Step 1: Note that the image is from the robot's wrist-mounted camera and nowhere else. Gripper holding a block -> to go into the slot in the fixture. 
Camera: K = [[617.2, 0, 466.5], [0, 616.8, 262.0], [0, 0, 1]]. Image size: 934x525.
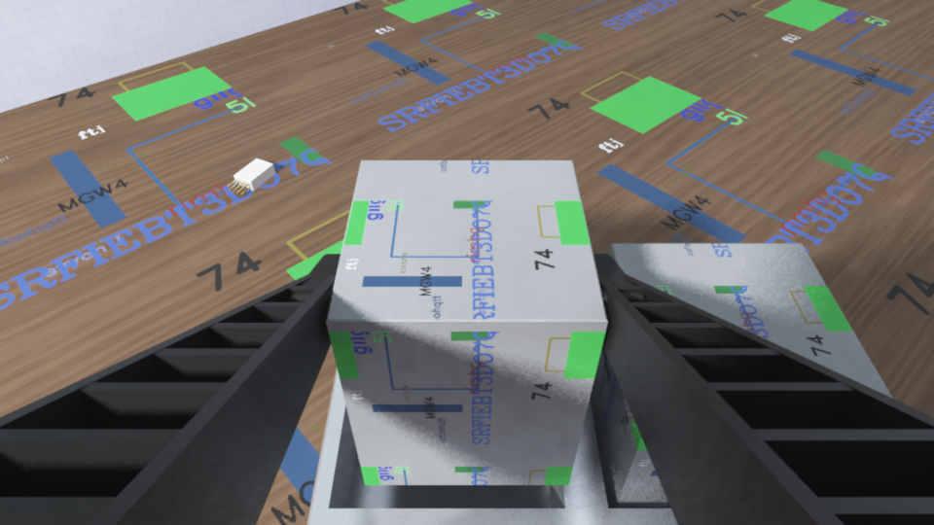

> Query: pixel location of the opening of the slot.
(449, 406)
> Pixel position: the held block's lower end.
(467, 399)
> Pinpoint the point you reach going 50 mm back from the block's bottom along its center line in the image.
(467, 281)
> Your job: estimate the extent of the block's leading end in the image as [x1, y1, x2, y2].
[365, 329, 568, 485]
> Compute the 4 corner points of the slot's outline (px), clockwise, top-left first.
(358, 327), (544, 327), (565, 508), (328, 508)
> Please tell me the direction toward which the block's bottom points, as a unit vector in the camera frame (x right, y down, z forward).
[0.00, 0.72, 0.69]
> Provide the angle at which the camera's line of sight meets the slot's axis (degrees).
33 degrees
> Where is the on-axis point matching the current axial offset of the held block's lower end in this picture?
(449, 403)
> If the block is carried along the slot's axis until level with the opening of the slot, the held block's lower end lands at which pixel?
(466, 402)
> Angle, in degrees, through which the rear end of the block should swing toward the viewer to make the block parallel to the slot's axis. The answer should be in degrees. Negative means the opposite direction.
0
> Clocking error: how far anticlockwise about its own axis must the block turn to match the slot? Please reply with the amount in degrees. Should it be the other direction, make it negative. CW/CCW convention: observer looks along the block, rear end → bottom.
0
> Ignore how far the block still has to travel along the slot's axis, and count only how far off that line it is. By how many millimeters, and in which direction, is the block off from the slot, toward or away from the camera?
1.4 mm away from the camera
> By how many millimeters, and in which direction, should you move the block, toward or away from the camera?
1.4 mm toward the camera
